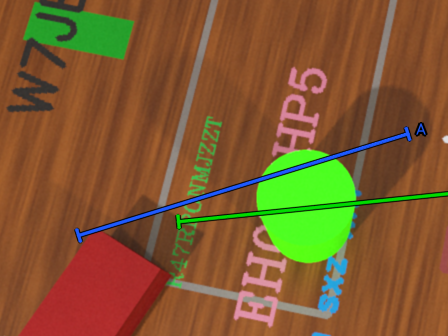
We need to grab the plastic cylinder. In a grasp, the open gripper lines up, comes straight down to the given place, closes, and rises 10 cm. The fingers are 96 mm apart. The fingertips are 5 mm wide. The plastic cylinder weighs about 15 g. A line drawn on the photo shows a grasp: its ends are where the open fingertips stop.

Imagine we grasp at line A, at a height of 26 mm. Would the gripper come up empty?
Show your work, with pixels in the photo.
Open fingertips: [78, 235] and [407, 133]
Way in: clear.
The fingers overlap it by 2 mm from their tips.
They only catch its edge, so the first finger pushes it aside.
Answer: Yes
